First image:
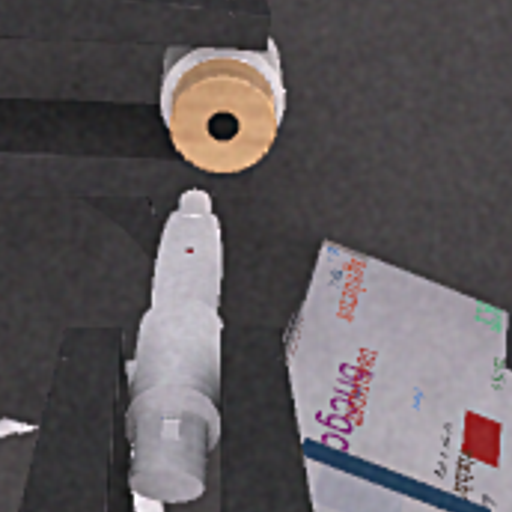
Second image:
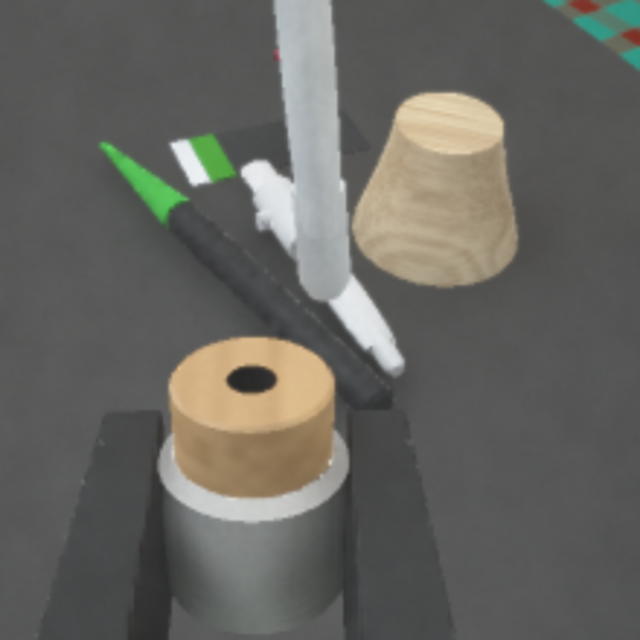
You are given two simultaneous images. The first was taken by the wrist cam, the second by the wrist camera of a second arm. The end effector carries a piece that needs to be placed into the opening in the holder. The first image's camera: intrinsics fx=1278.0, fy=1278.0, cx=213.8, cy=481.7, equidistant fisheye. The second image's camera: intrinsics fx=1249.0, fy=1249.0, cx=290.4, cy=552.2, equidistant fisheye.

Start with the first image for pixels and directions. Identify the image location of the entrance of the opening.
(223, 126)
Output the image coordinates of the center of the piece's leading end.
(195, 200)
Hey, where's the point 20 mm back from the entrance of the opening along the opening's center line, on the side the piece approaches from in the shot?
(224, 192)
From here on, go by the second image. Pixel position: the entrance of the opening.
(251, 379)
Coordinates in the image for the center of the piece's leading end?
(326, 291)
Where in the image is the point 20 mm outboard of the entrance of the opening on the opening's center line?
(247, 169)
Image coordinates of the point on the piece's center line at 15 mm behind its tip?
(312, 121)
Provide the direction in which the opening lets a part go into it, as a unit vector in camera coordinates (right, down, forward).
[0.00, 0.74, 0.67]
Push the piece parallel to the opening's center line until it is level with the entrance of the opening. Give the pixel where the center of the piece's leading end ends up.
(324, 400)
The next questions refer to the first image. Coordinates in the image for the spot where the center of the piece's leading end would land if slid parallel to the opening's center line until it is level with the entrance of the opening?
(196, 165)
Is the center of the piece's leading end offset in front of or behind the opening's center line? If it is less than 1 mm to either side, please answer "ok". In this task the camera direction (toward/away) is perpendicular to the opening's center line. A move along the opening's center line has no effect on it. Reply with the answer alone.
behind
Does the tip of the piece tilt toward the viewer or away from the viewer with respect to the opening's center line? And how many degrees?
4.9 deg away
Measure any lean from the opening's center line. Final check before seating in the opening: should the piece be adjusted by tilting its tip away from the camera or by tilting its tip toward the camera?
It should be adjusted by tilting its tip 4.9° toward the camera.
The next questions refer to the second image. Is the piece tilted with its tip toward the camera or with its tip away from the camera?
It's tilted 2.1° with its tip away from the camera.
